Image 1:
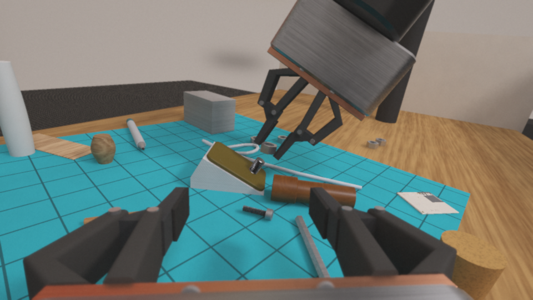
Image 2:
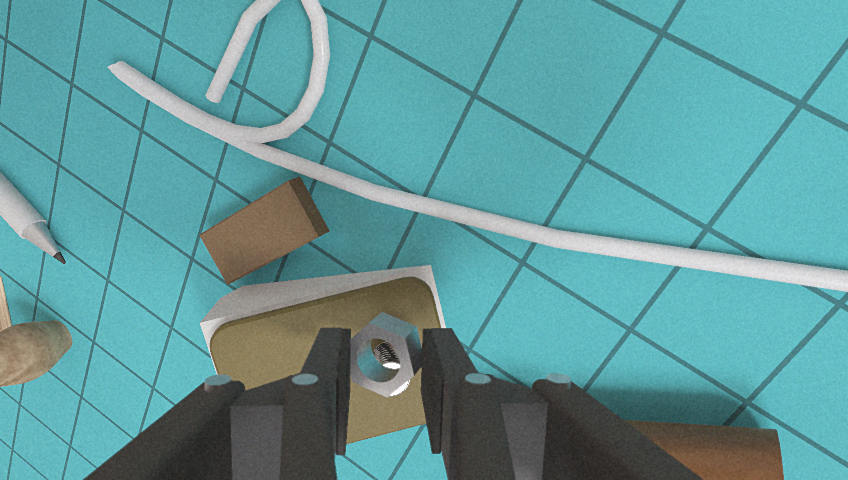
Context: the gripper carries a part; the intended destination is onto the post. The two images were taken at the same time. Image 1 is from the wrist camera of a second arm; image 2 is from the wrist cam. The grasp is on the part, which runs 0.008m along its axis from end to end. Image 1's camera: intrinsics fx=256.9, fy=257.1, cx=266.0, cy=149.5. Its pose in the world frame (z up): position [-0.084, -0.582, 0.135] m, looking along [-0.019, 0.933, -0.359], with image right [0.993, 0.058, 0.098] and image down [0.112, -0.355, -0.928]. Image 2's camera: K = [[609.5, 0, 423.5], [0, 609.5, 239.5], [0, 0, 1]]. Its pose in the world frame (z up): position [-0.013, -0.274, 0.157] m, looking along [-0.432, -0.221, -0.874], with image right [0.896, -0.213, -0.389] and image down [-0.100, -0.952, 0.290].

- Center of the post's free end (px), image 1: (261, 159)
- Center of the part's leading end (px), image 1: (267, 151)
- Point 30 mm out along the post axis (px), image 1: (278, 136)
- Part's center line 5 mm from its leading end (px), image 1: (268, 147)
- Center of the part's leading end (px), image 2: (391, 347)
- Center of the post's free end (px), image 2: (390, 379)
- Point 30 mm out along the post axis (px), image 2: (395, 438)
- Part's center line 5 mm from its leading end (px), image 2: (383, 354)
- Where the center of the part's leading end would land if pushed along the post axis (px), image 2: (390, 337)
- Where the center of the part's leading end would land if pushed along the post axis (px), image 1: (263, 157)

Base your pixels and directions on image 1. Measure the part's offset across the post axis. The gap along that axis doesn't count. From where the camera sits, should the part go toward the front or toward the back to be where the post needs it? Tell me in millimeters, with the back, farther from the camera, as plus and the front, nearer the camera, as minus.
-11.6 mm

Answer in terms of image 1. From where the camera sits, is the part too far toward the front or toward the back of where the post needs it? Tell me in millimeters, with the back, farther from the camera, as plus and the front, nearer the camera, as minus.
+11.6 mm
